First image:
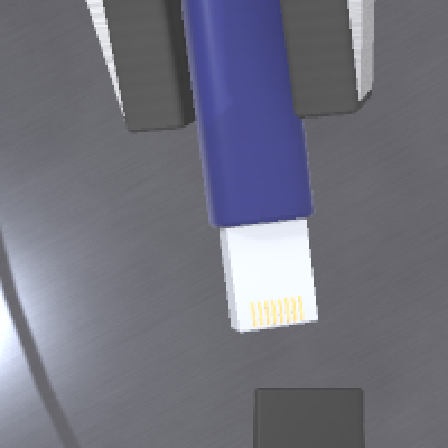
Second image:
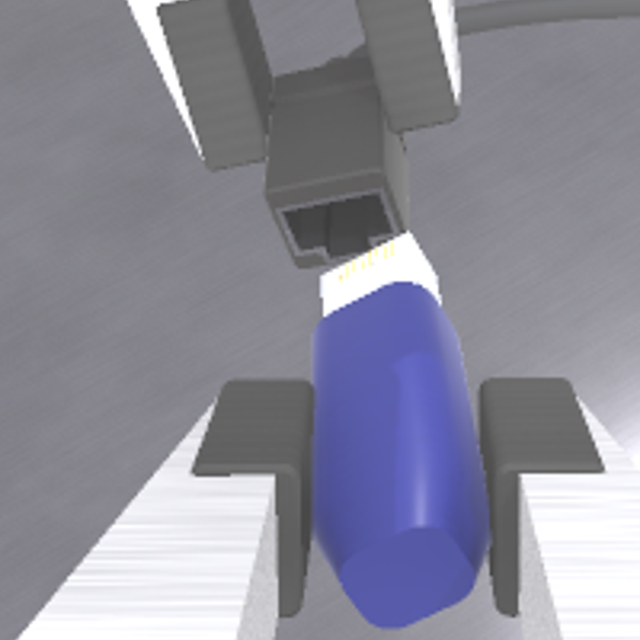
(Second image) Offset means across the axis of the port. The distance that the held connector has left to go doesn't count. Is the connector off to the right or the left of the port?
It's off to the right.
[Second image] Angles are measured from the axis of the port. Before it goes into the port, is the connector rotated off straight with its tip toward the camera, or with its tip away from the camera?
It's rotated with its tip away from the camera.
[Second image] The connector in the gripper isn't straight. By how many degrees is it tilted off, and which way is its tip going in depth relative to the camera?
19°, tip away from the camera
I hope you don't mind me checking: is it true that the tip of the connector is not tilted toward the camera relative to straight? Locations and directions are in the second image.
Yes
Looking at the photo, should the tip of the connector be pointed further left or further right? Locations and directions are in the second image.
It should be pointed further right.
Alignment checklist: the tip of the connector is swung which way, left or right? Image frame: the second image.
left
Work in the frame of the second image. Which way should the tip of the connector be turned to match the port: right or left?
Right
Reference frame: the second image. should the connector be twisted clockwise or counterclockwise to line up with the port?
clockwise
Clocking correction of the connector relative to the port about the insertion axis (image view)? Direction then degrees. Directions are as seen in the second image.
CW 14 deg
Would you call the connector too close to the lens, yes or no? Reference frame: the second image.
Yes
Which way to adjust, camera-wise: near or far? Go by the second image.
Far.
